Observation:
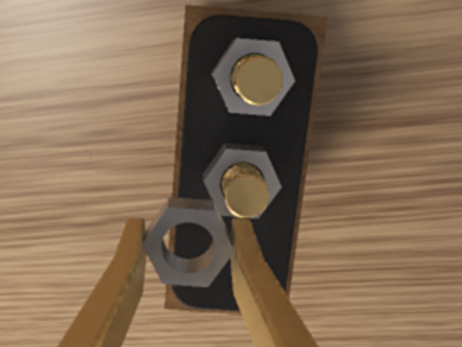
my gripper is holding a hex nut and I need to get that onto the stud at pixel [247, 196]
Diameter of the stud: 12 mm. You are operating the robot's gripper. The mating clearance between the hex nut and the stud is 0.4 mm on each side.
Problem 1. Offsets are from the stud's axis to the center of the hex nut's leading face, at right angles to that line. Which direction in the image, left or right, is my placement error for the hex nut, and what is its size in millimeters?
Left, 16.5 mm
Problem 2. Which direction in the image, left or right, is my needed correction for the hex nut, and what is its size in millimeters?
Right, 16.5 mm
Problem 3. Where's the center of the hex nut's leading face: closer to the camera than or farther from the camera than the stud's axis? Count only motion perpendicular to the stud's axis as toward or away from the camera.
farther
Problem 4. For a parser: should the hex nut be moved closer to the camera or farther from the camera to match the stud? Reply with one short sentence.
It should be moved closer to the camera.
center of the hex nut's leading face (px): [188, 235]
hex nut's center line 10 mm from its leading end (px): [188, 247]
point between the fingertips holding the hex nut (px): [188, 238]
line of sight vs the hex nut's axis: 17.4°
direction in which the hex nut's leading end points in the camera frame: [0.00, -0.31, 0.95]
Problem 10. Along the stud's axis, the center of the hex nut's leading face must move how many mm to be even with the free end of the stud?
Unclear when looking along the axis: probably 0 to 17 mm. A look from the side would help.
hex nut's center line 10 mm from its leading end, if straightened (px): [188, 247]
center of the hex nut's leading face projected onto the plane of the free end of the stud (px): [188, 227]
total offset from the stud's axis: 17.5 mm
